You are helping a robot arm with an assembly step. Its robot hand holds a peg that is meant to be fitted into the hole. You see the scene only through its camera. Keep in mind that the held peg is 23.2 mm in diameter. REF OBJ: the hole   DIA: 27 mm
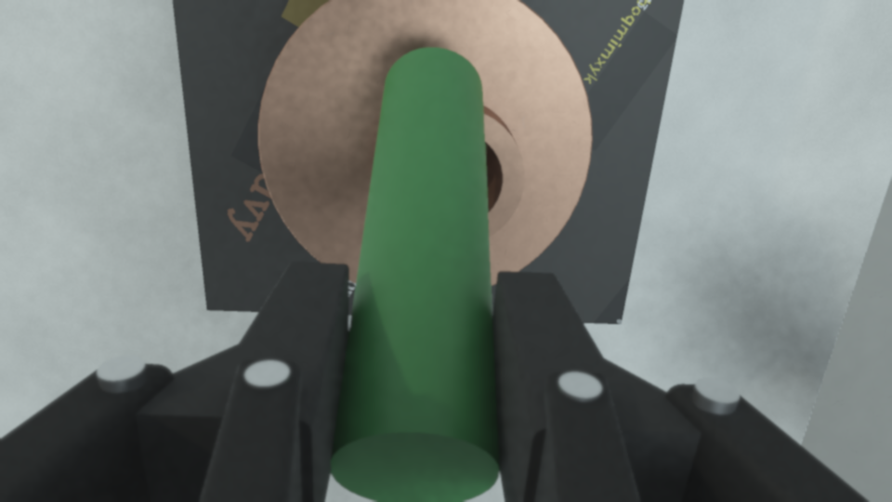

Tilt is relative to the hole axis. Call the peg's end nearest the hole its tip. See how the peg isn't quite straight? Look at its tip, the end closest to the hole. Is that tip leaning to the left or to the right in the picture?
Right
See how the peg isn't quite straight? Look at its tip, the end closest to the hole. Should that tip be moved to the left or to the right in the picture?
Left
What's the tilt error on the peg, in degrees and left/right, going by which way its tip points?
2° right
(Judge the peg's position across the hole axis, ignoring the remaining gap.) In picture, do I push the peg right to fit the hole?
Yes
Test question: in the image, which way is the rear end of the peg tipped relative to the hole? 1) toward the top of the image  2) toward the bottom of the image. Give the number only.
2
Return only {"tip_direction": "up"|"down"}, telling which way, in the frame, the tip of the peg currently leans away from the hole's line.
{"tip_direction": "up"}
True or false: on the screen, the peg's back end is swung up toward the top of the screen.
False
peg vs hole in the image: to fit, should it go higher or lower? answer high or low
low
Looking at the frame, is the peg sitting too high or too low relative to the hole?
Too high
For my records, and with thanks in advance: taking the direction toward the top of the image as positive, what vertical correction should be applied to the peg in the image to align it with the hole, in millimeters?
-24 mm
